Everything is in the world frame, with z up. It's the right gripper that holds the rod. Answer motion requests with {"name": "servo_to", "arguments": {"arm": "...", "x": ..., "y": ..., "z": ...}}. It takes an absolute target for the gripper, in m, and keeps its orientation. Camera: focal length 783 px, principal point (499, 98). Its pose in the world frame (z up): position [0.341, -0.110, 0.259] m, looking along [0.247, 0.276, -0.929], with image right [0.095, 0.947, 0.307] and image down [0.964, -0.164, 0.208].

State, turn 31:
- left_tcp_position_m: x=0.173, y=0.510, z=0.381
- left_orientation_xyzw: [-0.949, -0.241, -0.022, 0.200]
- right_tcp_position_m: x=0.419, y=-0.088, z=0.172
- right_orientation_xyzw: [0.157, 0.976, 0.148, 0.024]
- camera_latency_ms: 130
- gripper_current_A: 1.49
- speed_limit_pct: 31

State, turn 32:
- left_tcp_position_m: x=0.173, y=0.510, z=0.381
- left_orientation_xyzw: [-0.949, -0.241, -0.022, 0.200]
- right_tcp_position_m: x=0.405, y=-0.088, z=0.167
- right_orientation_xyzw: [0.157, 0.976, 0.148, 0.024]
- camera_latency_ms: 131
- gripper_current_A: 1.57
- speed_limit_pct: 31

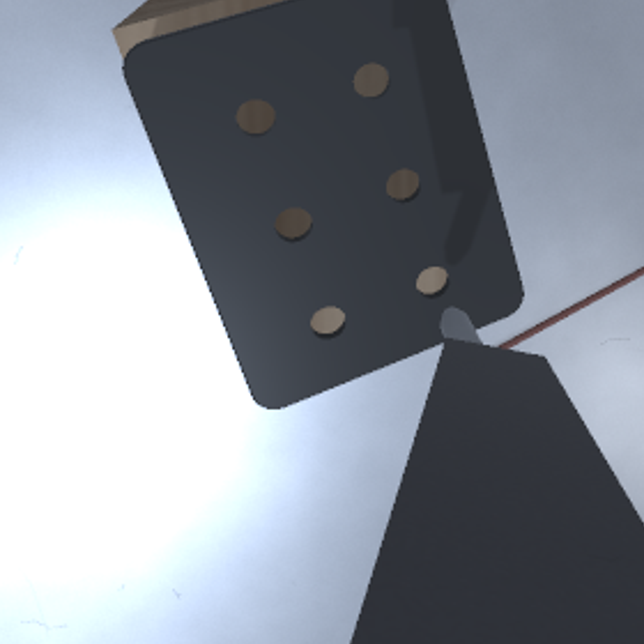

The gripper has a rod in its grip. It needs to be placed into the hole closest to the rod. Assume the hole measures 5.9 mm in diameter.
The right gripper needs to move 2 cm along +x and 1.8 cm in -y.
{"name": "servo_to", "arguments": {"arm": "right", "x": 0.425, "y": -0.106, "z": 0.167}}
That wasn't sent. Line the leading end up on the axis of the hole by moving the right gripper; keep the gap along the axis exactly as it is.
{"name": "servo_to", "arguments": {"arm": "right", "x": 0.403, "y": -0.089, "z": 0.167}}
